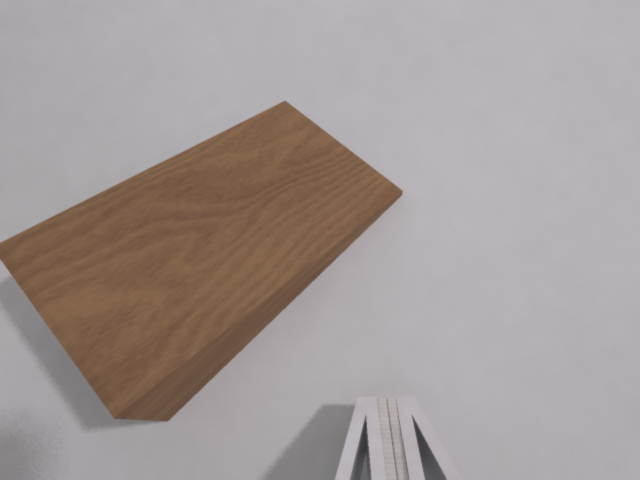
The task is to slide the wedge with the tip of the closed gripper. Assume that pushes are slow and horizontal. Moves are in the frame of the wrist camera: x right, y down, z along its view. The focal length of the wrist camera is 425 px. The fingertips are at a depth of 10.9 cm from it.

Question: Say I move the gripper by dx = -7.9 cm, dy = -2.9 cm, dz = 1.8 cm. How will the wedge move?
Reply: It slides, and turns clockwise by about 40° (seen from above).
